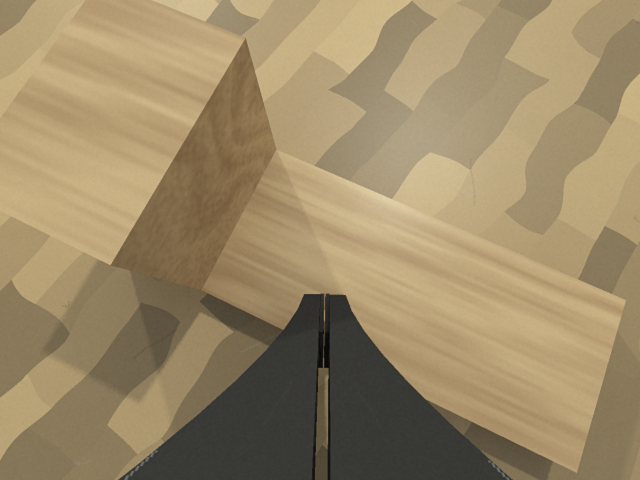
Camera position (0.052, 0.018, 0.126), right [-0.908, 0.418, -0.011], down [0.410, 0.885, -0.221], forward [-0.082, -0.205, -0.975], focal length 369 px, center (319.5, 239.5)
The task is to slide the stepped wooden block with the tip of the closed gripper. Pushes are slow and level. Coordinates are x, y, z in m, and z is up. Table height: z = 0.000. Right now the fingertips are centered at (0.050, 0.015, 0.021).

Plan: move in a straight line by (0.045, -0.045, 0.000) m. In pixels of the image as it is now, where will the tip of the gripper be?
(121, 235)

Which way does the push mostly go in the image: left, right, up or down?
left

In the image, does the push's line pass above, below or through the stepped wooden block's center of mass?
Below it

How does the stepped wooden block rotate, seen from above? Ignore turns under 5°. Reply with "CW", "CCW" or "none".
CW

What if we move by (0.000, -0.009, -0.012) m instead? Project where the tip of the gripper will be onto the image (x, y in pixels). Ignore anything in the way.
(312, 284)
